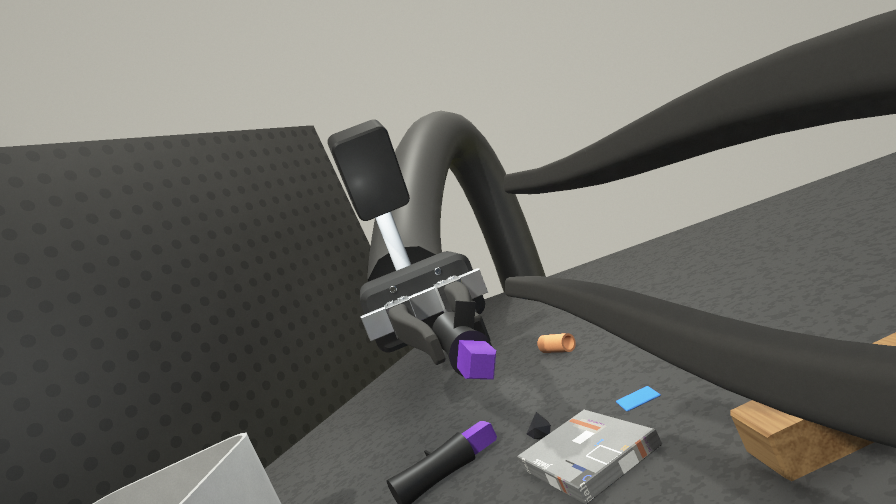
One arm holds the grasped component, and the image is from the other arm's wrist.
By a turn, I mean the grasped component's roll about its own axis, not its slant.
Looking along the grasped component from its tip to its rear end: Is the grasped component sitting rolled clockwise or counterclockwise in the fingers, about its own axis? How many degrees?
Clockwise, 26.0 degrees

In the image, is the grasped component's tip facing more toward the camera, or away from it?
Toward
